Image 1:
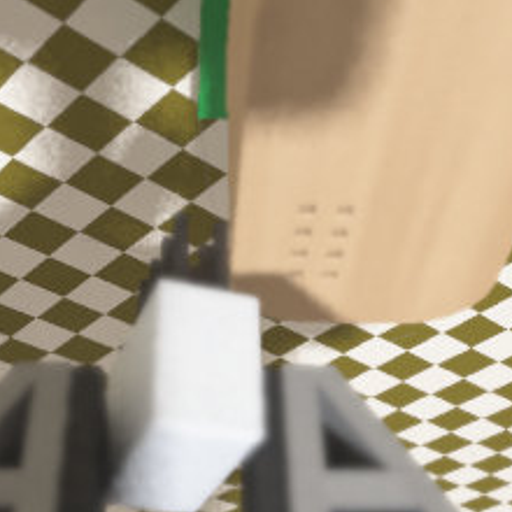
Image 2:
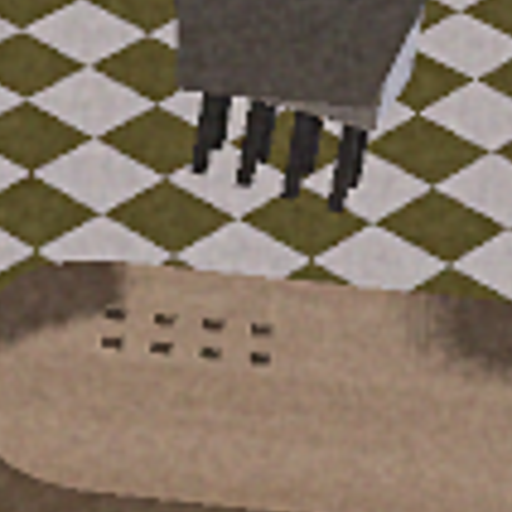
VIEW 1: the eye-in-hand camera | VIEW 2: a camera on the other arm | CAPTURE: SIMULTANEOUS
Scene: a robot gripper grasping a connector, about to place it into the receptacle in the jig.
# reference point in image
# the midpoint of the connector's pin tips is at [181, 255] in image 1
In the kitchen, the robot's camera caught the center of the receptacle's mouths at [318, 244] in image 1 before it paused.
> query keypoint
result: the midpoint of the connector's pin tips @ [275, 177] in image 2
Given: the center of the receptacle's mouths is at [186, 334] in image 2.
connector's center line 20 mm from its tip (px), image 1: [176, 472]
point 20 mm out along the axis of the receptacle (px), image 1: [335, 438]
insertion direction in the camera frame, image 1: [-0.03, -0.76, 0.65]
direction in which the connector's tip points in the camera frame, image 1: [-0.03, -0.76, 0.65]
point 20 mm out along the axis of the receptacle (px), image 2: [225, 88]
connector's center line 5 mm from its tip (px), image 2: [285, 117]
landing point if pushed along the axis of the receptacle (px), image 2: [264, 237]
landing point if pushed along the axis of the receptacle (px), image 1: [182, 209]

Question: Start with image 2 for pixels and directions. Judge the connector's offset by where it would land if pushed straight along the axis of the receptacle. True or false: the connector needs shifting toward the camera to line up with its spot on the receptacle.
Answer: True

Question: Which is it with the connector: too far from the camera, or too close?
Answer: Too far from the camera, 13.5 mm.

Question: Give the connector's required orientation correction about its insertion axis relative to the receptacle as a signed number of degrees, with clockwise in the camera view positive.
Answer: -17°

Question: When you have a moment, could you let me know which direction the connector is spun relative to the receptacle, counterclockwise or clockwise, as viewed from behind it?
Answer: Clockwise

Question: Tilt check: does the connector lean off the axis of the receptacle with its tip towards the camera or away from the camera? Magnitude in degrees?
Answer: 0°

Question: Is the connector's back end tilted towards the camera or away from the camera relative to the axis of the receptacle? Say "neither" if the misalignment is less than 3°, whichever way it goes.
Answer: neither

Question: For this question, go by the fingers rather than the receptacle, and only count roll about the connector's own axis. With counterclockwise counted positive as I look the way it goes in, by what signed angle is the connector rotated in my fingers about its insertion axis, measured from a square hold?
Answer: -17°

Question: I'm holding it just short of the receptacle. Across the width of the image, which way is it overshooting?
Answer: To the right.
